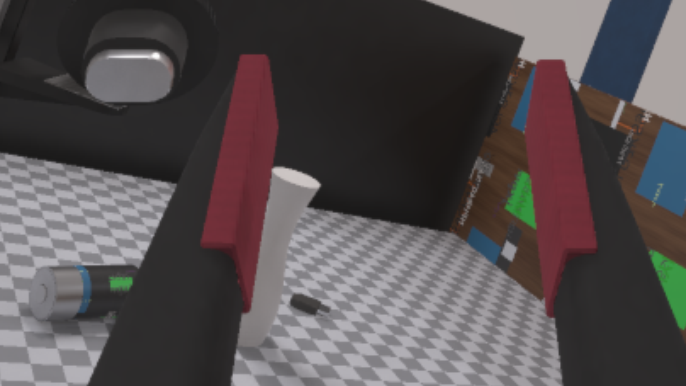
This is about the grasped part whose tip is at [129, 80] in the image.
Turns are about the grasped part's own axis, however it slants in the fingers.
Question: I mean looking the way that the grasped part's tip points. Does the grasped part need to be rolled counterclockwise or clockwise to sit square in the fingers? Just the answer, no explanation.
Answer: counterclockwise
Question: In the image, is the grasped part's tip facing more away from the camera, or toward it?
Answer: toward
